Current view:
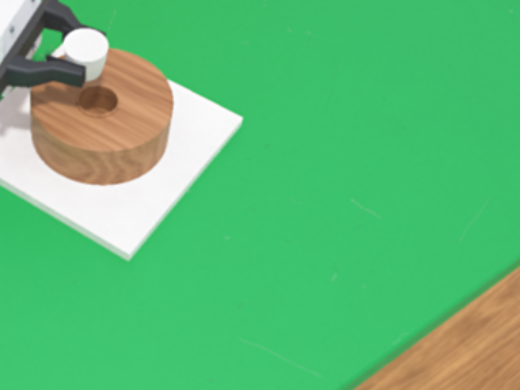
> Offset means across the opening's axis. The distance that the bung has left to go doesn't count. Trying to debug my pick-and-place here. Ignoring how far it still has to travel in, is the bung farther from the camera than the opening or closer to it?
Farther
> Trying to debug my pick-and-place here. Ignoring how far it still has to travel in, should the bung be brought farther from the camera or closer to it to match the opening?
Closer
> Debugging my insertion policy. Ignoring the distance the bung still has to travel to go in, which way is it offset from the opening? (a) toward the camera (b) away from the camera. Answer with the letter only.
b
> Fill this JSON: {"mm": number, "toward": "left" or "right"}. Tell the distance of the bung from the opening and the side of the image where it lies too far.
{"mm": 10, "toward": "left"}
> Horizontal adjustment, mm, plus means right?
10 mm
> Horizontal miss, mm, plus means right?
-10 mm
